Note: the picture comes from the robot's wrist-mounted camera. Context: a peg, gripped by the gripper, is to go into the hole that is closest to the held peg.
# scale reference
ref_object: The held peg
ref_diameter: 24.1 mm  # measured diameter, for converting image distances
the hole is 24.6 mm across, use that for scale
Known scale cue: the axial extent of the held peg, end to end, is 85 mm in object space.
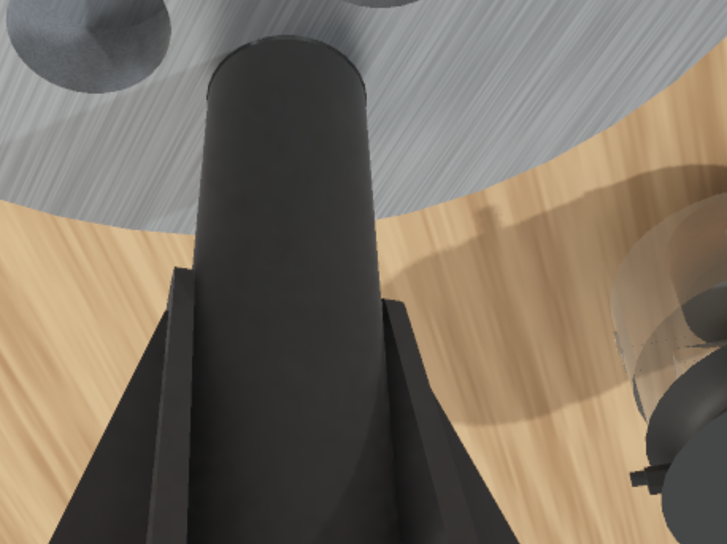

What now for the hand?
It's lined up and straight, so slide it straight in.
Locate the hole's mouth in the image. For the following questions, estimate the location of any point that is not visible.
(286, 101)
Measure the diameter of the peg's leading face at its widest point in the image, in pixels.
157 px
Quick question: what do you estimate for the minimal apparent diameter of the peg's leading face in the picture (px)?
125 px
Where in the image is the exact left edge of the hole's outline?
(206, 100)
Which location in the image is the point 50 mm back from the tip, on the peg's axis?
(284, 355)
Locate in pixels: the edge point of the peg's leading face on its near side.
(286, 39)
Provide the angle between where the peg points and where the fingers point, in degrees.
14.5°
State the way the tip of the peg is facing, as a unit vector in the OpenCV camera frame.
[0.03, -0.56, 0.83]
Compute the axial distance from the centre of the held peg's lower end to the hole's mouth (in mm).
0.8 mm
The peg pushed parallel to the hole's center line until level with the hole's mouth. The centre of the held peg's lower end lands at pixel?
(286, 101)
